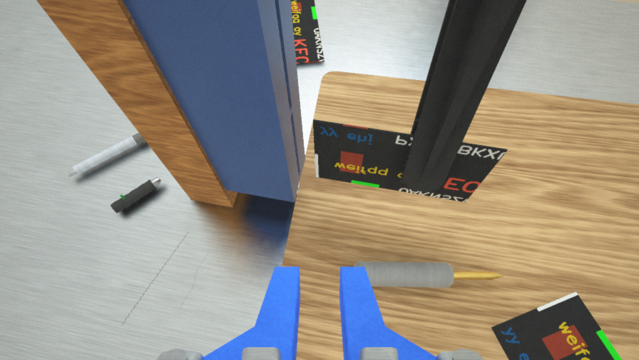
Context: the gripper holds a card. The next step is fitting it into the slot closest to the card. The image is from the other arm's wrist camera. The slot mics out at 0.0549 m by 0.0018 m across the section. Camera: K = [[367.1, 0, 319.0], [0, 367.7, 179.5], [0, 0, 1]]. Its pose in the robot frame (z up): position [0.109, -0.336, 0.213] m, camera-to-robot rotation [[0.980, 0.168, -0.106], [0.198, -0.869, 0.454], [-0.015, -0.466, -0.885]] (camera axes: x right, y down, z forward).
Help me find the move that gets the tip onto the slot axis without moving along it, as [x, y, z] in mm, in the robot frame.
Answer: [0.0, -1.4, 2.8]
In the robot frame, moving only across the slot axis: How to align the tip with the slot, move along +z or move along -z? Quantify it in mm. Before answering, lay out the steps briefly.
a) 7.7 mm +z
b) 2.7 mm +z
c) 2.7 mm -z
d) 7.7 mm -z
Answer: Move down in the image ≈ -0.2 mm, along [0.00, -0.85, -0.52]
Move farther from the camera ≈ -3.1 mm, along [0.00, 0.52, -0.85]
z: -0.2 × -0.52 + -3.1 × -0.85 = 2.7 mm
Final answer: b
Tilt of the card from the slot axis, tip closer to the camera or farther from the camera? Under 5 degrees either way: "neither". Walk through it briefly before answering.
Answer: If it were straight, the card would be seen about 82° from end-on
It's seen about 82° from end-on
Its rear end leans 82 - 82 = 0°
Final answer: neither
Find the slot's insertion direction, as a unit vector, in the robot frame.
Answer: [-1.00, 0.00, 0.00]
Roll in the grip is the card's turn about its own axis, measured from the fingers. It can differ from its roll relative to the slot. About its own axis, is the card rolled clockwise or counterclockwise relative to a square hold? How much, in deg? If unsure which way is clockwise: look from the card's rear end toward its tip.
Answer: Counterclockwise, 13 degrees
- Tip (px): (314, 151)
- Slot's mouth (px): (296, 148)
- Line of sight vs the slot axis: 80 degrees
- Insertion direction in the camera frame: [-0.98, -0.17, 0.11]
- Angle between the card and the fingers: 90 degrees
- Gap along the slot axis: 9.4 mm
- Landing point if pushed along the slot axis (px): (297, 148)
